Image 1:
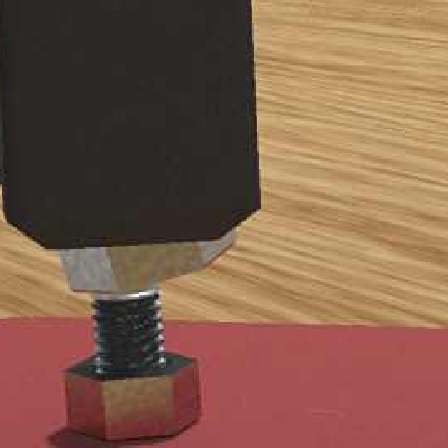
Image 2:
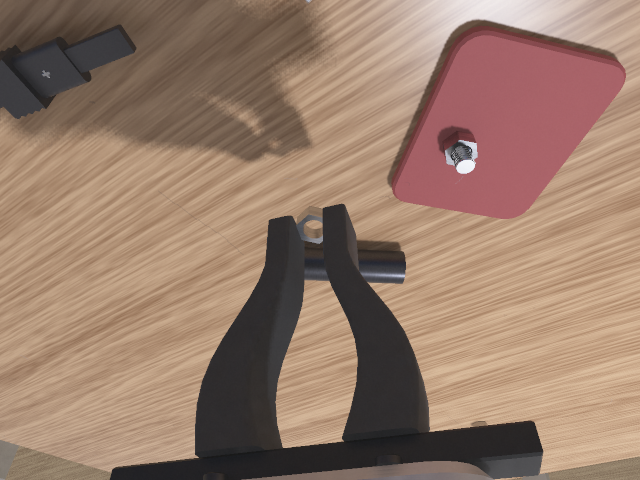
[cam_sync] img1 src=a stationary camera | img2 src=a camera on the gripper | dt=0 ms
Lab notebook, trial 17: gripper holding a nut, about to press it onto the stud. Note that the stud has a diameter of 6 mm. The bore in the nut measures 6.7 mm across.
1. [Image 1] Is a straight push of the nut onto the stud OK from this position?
No. Swing the nut's rear end 12° to the right, pivoting on its leading end. Move the nut 2.3 mm to the left and 47.4 mm further from the camera. Then push it straight on.
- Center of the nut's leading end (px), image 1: (154, 268)
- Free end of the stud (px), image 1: (124, 288)
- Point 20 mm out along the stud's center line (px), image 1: (105, 46)
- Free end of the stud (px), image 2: (465, 166)
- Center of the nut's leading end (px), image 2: (315, 219)
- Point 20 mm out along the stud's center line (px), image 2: (481, 213)
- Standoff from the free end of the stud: 10.7 mm
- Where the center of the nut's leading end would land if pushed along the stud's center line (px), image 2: (315, 196)
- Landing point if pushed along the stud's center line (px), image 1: (168, 435)
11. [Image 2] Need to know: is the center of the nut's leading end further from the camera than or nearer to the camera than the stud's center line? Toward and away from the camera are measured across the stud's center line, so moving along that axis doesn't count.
Further
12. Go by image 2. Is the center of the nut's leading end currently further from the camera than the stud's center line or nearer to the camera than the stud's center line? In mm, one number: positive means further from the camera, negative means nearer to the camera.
1.8
